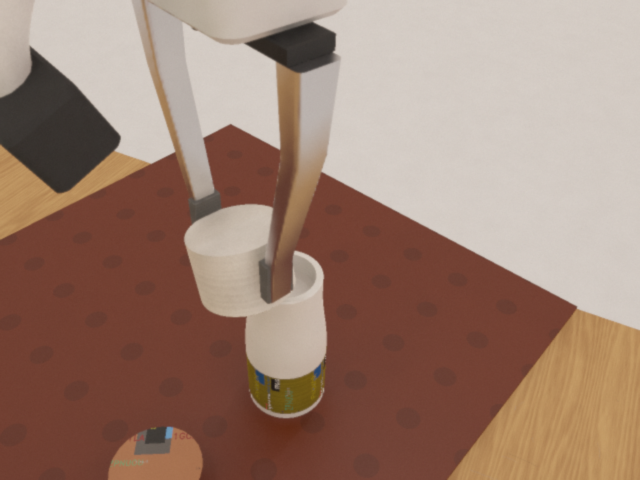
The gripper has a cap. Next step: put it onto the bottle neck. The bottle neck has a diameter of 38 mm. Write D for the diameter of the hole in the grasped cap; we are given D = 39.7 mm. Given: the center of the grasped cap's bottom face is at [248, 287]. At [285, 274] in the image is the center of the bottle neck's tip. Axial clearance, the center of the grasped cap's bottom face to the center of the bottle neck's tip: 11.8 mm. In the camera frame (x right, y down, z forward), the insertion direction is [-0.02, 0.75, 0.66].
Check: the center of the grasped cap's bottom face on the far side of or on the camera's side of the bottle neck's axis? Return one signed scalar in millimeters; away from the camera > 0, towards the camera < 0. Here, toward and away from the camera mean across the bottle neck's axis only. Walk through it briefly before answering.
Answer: Leading end at [248, 287], bottle neck at [285, 274]
Gap along the axis ≈ 11.8 mm
Pushed straight on, it lands at [249, 304]
Its miss has a component of 28.1 px towards the camera
Scale that way ≈ 1.5 px/mm
Offset = 28.1 / 1.5 = 18.7 mm
Answer: -18.7

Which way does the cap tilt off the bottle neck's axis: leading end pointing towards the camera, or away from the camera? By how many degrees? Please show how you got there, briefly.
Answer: Leading end at [248, 287]
30 mm back along its center line: [235, 230]
If it were straight, that would be at [244, 237]
The difference has a component of 9.0 px away from the camera
At about 1.53 px/mm, that's 9.0 / 1.53 = 5.9 mm
Its back end leans asin(5.9 / 30) = 11° that way, so its leading end points towards the camera
Answer: 11° towards

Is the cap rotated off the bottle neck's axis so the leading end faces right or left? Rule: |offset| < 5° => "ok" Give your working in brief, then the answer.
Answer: Leading end at [248, 287]
30 mm back along its center line: [235, 230]
If it were straight, that would be at [244, 237]
The difference has a component of 9.8 px left
At about 2.36 px/mm, that's 9.8 / 2.36 = 4.2 mm
Its back end leans asin(4.2 / 30) = 8° that way, so its leading end points right
Answer: right

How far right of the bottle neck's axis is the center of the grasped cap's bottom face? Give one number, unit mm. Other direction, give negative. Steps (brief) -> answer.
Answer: Leading end at [248, 287], bottle neck at [285, 274]
Gap along the axis ≈ 11.8 mm
Pushed straight on, it lands at [249, 304]
Its miss has a component of 36.5 px left
Scale that way ≈ 2.09 px/mm
Offset = 36.5 / 2.09 = 17.5 mm
Answer: -17.5
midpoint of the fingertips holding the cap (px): [240, 260]
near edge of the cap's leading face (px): [246, 316]
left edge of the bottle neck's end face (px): [247, 276]
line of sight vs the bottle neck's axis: 45°
